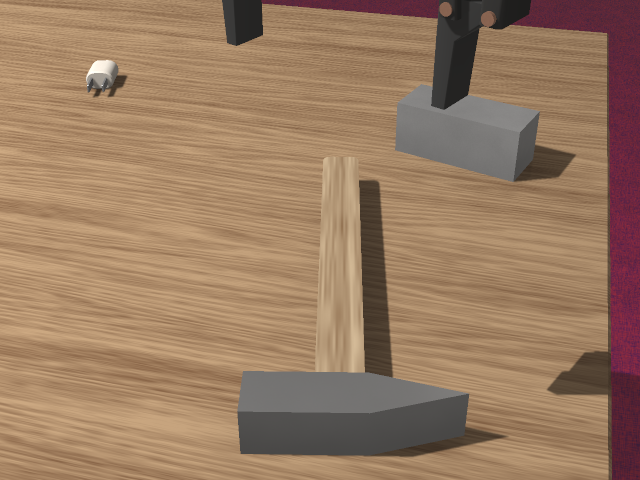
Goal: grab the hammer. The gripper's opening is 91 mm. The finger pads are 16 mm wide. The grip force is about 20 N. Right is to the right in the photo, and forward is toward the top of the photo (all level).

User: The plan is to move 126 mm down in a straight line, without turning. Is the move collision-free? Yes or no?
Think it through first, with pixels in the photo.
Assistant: Path of the gripper's tip: (339, 67) to (337, 329)
Height above the table: 188 mm to 61 mm
Nothing is in the way.
Answer: Yes
